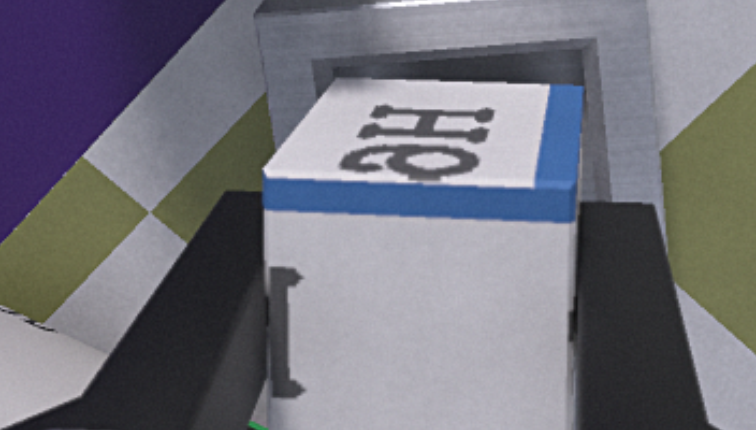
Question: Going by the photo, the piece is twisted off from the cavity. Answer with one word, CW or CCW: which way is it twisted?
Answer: CW

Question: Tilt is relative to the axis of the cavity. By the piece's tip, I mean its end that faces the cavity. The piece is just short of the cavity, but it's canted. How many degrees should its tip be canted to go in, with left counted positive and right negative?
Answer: +3°

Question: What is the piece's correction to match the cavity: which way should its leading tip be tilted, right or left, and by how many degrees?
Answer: Left, 3 degrees

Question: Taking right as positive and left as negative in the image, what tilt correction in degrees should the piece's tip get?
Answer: -3°

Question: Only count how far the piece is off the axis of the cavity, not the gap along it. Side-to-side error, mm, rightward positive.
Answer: -0.7 mm

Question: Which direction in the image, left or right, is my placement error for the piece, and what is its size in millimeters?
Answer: Left, 0.7 mm

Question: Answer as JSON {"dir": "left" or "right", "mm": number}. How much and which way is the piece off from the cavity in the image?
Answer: {"dir": "left", "mm": 0.7}

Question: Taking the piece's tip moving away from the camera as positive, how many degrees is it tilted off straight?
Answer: 7°

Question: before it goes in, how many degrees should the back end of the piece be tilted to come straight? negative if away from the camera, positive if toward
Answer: -7°
